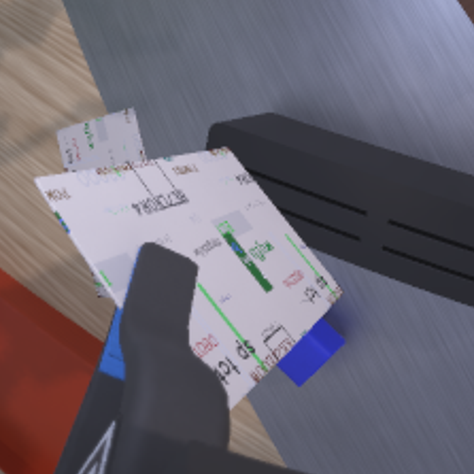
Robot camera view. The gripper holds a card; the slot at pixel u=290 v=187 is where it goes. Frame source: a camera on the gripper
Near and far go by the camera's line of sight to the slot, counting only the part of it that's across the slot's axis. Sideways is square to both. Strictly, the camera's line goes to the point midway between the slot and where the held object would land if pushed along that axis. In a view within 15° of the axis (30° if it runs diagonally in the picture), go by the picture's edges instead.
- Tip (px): (284, 220)
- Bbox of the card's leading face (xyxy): [229, 150, 341, 289]
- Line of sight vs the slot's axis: 30°
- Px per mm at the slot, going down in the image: 3.0
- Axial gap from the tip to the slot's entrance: 25.6 mm
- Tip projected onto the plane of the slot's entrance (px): (322, 201)
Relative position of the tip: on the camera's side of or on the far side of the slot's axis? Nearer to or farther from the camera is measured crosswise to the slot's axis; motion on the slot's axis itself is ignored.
Camera's side
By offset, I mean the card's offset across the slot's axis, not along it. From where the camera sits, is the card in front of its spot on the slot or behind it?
in front
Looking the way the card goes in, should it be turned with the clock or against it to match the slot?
Against it
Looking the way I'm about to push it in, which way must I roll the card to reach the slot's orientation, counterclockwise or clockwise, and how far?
Counterclockwise, 34°.
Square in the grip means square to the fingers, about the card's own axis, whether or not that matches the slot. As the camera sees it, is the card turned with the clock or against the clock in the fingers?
with
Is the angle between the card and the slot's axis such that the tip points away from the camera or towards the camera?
Away
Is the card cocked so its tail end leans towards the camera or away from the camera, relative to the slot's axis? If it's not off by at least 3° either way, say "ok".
Towards
